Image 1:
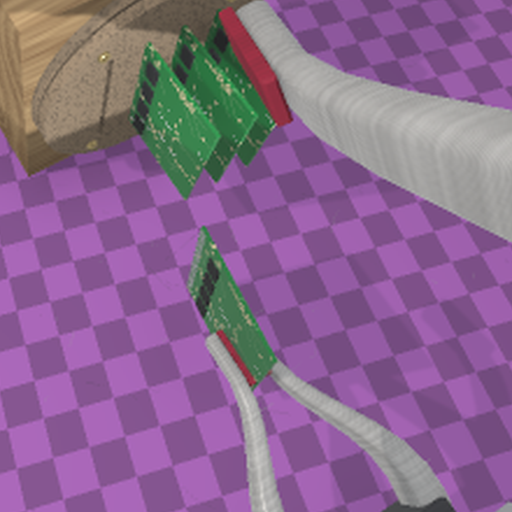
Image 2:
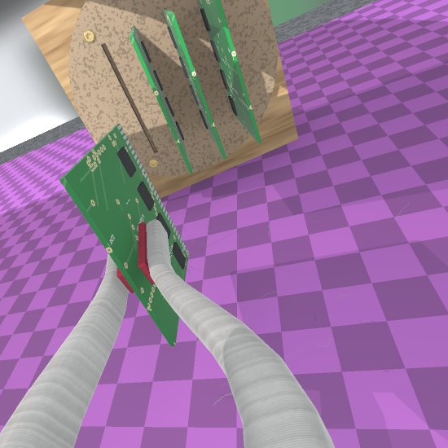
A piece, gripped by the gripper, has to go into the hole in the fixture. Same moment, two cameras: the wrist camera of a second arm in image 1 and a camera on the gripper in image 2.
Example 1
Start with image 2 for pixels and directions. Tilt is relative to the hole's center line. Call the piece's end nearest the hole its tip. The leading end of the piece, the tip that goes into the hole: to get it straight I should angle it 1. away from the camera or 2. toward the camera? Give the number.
2

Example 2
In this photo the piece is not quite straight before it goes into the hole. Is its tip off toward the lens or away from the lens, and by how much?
Away from the lens, 2°
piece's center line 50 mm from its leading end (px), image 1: (256, 378)

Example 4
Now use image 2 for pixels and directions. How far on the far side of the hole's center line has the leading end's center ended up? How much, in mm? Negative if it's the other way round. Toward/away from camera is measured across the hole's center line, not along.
18.1

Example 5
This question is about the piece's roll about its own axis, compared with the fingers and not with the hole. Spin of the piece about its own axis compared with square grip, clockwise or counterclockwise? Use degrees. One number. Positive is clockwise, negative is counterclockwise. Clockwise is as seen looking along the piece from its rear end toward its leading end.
1
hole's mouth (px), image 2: (132, 103)
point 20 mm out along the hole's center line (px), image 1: (130, 139)
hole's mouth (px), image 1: (105, 101)

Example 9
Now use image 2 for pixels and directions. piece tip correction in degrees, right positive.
-12
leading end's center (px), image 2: (155, 194)
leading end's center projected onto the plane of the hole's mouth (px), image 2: (151, 136)
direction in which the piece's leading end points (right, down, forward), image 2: [0.16, -0.53, 0.83]
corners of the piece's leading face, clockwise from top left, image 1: (200, 227), (204, 226), (189, 282), (186, 284)

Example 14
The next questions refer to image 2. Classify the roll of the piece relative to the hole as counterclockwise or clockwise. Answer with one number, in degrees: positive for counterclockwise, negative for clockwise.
2

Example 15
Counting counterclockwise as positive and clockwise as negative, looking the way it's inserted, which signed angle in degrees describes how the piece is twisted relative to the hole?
2°
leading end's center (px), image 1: (194, 257)
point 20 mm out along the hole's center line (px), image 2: (131, 113)
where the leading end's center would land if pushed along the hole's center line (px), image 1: (104, 123)
